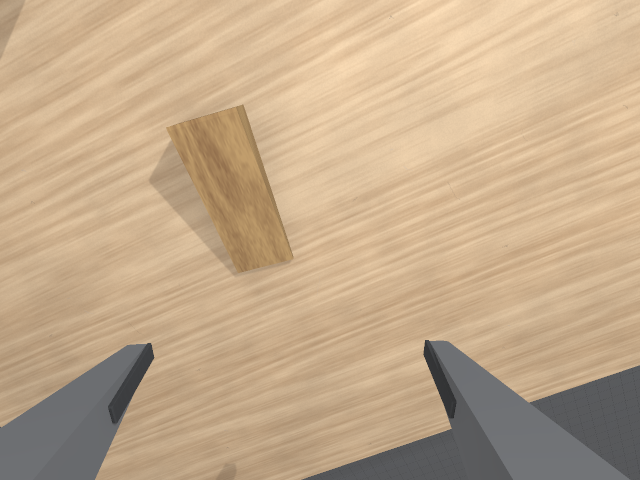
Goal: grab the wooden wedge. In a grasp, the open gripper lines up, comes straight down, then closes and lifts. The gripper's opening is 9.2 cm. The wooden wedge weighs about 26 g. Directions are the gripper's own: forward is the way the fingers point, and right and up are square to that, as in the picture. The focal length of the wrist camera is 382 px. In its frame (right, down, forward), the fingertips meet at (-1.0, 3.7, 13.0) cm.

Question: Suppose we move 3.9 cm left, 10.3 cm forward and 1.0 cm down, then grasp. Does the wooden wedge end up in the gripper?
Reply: No

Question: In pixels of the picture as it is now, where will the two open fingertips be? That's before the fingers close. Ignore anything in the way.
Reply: (156, 251) and (311, 250)

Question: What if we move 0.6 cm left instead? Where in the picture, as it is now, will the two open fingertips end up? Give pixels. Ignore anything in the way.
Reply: (134, 350) and (406, 347)

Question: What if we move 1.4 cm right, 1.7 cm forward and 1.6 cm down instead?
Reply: (211, 355) and (441, 352)

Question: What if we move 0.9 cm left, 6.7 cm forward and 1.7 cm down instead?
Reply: (190, 293) and (368, 291)

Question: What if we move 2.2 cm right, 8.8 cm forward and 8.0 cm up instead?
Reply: (244, 89) and (438, 89)
